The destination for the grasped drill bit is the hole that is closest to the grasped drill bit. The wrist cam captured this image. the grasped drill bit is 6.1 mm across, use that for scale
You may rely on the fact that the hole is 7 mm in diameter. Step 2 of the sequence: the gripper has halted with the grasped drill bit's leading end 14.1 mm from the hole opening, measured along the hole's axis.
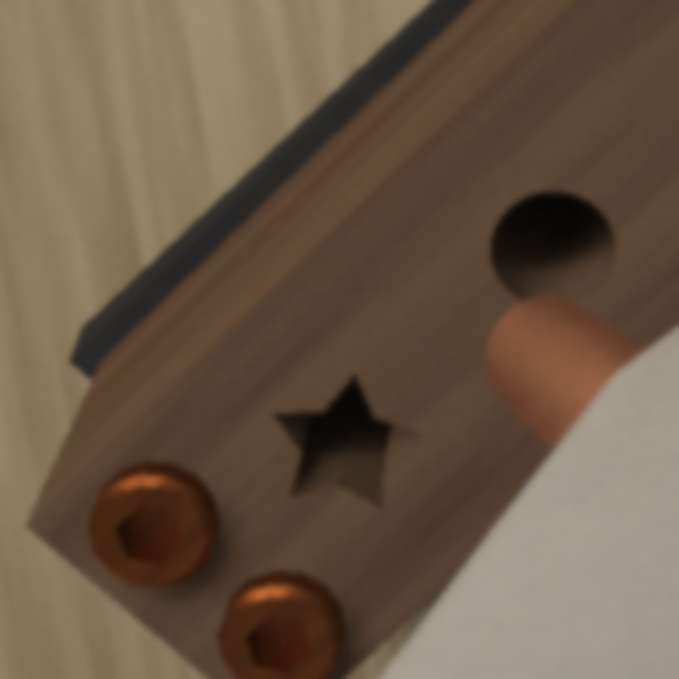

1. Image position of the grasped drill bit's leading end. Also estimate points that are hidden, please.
[542, 354]
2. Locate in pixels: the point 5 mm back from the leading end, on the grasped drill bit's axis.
[567, 374]
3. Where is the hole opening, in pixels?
[553, 249]
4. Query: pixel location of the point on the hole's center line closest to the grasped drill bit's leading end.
[544, 359]
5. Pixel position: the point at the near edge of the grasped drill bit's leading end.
[543, 305]
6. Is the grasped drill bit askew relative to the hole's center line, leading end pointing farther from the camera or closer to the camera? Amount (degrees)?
14 degrees farther
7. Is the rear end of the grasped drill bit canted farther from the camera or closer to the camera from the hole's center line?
closer
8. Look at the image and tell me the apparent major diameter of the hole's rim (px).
127
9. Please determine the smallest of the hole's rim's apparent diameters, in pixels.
117
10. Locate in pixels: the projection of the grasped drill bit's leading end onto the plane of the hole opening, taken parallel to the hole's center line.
[551, 245]
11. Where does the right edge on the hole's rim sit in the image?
[616, 254]
